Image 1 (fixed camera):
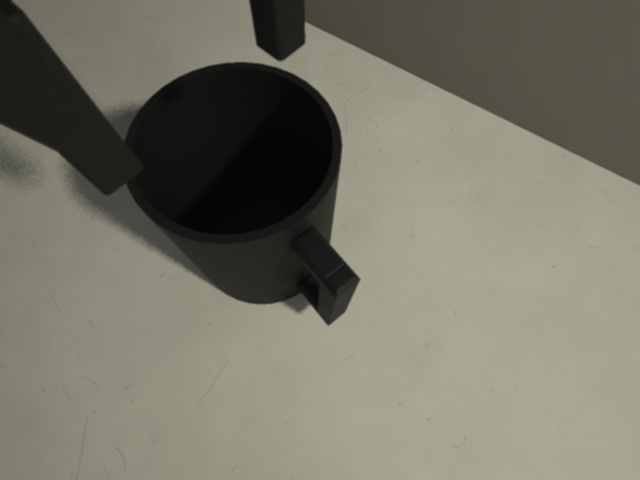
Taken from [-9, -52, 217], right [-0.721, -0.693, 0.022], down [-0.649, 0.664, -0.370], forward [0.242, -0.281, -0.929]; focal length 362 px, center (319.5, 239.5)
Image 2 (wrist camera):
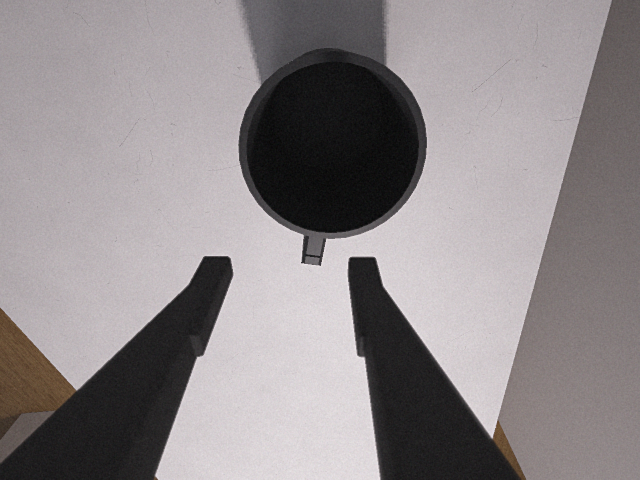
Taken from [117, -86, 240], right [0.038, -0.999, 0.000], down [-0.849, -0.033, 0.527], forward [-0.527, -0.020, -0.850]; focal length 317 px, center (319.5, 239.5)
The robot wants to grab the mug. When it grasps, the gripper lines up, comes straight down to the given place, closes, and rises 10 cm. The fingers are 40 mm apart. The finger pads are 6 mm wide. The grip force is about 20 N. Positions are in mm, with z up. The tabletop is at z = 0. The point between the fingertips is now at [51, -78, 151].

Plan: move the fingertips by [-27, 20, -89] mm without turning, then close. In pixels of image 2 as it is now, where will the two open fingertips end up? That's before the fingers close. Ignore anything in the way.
[238, 215] and [301, 215]

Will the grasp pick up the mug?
No.
